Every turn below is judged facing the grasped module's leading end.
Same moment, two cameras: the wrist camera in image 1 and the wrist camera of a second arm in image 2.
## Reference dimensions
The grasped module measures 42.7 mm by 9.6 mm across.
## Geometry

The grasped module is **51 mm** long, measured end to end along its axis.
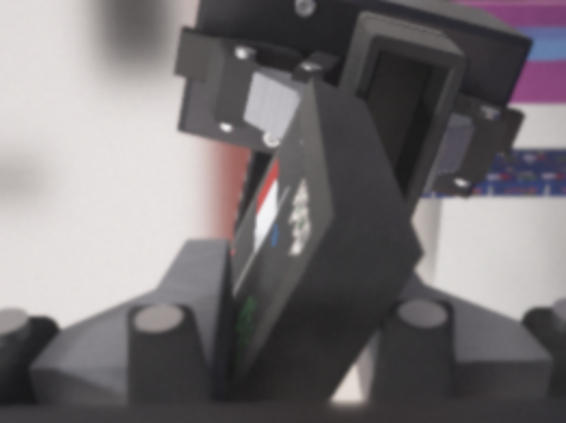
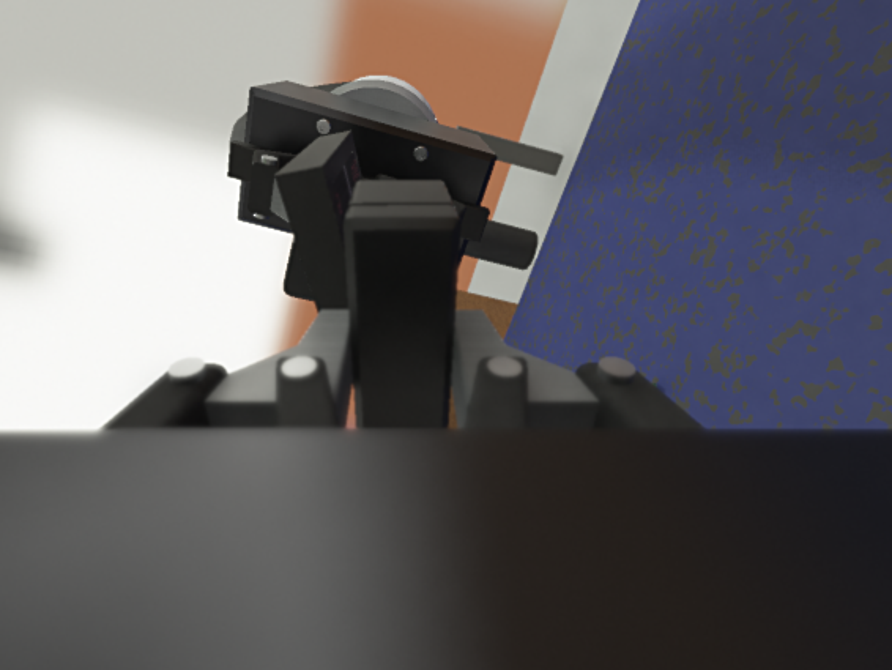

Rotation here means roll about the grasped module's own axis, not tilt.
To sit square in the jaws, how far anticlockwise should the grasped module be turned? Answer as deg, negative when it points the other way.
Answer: -26
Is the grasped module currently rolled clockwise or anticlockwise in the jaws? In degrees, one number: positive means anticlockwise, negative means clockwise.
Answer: 26
